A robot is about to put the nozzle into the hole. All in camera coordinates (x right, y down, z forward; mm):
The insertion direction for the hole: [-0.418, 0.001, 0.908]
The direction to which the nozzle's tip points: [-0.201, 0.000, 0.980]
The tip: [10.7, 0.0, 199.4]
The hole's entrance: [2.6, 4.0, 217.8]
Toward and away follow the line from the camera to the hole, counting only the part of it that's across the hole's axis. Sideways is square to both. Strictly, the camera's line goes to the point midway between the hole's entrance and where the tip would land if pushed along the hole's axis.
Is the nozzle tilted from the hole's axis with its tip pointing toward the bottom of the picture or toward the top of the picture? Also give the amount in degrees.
0.3 degrees up
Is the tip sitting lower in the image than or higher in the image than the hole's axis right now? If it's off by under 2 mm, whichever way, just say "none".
higher
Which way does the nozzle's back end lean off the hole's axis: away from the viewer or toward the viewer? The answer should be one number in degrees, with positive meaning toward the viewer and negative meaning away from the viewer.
13.1
